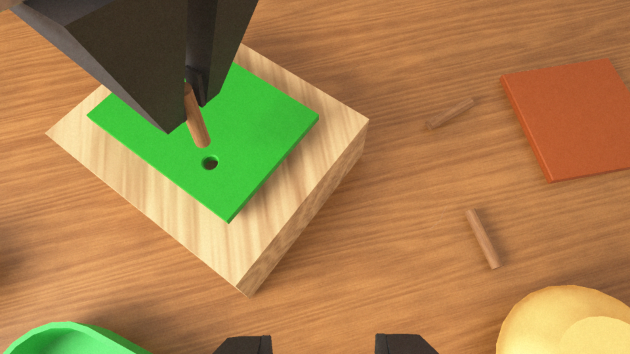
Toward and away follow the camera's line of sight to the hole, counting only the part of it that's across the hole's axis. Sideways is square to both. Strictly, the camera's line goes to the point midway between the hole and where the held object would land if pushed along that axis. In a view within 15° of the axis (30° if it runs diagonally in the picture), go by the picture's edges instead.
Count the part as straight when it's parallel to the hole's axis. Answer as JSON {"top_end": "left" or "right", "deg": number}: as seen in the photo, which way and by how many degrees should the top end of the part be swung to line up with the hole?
{"top_end": "left", "deg": 4}

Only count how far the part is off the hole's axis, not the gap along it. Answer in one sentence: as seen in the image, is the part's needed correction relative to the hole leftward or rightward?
Its needed correction is leftward.

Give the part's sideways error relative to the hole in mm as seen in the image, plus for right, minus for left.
+1.4 mm

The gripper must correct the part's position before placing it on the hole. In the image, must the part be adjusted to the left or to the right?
To the left

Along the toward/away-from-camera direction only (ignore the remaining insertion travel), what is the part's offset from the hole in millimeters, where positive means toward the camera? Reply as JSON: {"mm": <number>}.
{"mm": 1.7}
